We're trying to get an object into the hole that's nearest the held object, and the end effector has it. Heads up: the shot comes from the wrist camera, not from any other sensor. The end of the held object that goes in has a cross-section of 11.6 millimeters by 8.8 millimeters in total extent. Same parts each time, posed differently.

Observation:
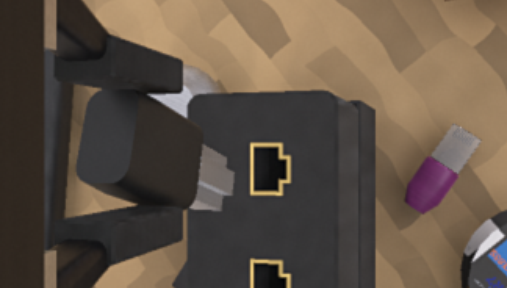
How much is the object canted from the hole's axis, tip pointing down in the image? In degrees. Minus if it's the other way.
17
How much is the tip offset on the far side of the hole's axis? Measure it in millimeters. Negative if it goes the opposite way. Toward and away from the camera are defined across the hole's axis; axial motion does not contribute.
4.3
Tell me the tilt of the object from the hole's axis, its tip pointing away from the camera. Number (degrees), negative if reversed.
-6
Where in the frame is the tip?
x=211, y=184
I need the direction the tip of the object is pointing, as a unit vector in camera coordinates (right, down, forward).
[0.42, 0.27, 0.87]
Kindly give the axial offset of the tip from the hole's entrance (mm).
30.0 mm

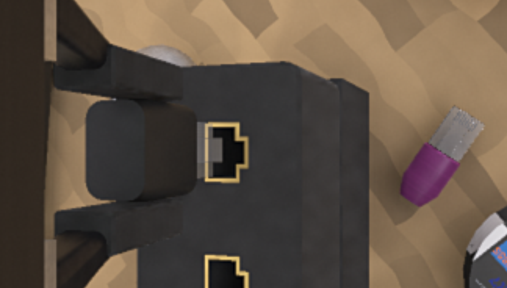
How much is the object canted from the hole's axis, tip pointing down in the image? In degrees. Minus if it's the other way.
0
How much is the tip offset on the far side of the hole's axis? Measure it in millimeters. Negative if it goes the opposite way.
2.4
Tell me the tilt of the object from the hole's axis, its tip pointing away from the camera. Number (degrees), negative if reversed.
3
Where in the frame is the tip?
x=199, y=150
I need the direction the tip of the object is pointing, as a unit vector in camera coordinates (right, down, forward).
[0.30, 0.00, 0.95]
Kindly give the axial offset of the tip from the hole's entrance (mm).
7.3 mm

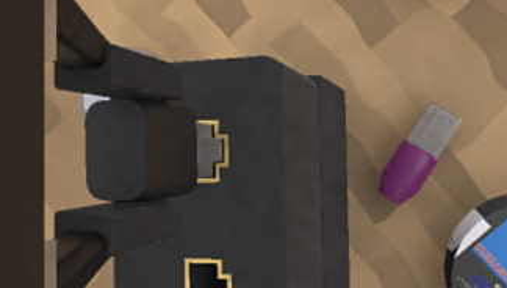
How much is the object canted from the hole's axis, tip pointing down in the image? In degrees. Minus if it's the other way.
0
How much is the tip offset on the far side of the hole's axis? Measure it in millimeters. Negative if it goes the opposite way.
0.0
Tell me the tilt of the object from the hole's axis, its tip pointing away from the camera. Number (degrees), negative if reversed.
0
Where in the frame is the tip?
x=199, y=150
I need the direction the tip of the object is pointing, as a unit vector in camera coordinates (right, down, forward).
[0.30, 0.00, 0.95]
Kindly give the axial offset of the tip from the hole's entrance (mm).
0.8 mm

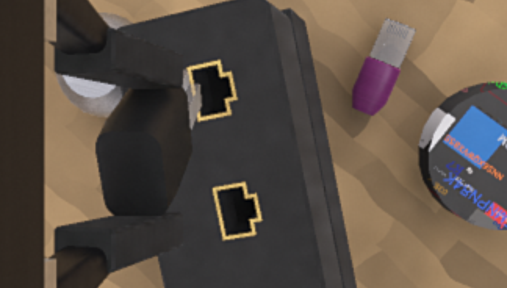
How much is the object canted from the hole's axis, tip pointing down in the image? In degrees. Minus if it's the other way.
-20
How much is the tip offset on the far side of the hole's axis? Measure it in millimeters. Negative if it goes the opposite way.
2.6
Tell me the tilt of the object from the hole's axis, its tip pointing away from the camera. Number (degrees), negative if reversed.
3
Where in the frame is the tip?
x=176, y=94
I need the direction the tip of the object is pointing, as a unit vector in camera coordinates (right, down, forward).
[0.09, -0.45, 0.89]
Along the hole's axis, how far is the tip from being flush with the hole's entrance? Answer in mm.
Unclear from nearly end-on: roughly 12 to 29 mm. A side view would settle it.

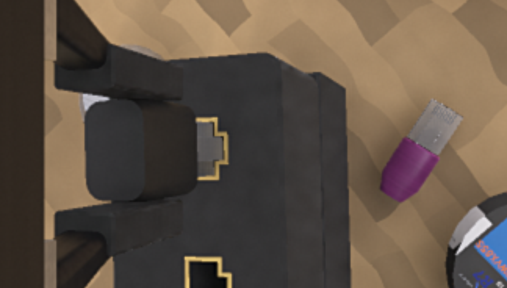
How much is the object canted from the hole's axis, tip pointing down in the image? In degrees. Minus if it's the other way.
0
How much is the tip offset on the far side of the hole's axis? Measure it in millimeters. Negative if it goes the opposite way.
-0.1
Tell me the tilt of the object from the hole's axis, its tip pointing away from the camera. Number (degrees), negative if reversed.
0
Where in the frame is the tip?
x=199, y=149
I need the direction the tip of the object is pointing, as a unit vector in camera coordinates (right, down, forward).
[0.31, -0.01, 0.95]
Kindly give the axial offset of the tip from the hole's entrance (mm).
0.2 mm

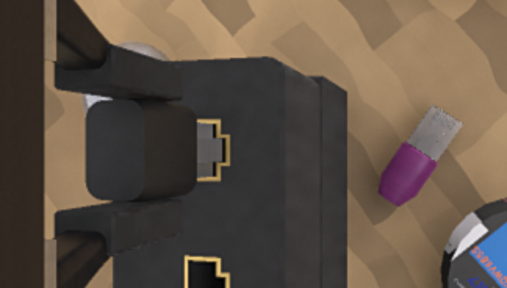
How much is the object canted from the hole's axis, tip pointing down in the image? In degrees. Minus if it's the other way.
0
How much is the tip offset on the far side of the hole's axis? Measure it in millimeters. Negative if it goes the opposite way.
0.0
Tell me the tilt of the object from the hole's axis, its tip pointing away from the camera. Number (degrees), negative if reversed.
0
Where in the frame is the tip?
x=199, y=150
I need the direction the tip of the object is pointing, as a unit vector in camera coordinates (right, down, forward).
[0.30, 0.00, 0.95]
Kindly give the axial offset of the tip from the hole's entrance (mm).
1.9 mm

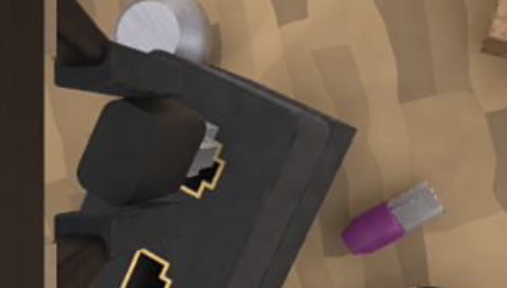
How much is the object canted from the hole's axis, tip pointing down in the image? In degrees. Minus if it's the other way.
-2
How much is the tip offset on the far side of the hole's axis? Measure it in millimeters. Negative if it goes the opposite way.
-2.3
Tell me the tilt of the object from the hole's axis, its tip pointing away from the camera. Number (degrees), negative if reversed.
1
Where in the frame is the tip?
x=195, y=144
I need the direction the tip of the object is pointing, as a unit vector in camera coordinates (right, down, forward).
[0.27, -0.04, 0.96]
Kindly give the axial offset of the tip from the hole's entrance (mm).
5.0 mm

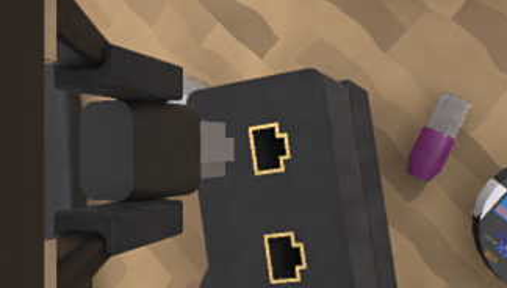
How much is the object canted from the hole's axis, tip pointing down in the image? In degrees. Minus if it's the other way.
0
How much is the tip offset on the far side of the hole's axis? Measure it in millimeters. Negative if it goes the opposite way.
0.1
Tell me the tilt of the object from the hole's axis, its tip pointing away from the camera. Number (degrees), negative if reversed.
-6
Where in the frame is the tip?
x=212, y=149
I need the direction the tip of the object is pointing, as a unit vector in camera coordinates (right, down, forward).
[0.42, -0.01, 0.91]
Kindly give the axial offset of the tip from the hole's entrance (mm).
40.0 mm
